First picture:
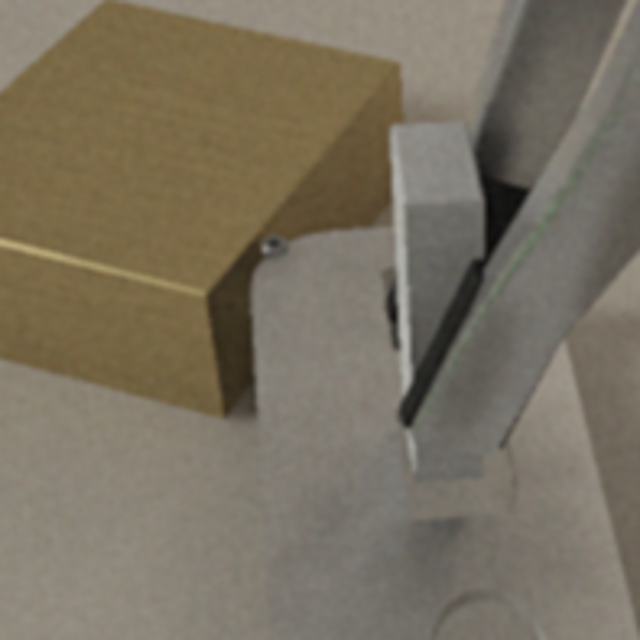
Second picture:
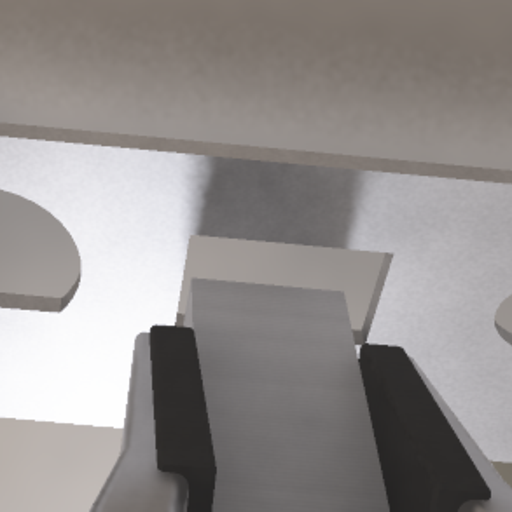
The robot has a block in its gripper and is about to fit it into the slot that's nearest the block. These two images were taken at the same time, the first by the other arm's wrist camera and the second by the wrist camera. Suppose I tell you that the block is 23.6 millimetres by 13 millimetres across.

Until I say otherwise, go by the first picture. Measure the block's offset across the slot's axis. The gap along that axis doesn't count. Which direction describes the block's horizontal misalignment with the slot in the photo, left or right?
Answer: Left

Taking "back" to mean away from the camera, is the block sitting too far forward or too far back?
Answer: too far back
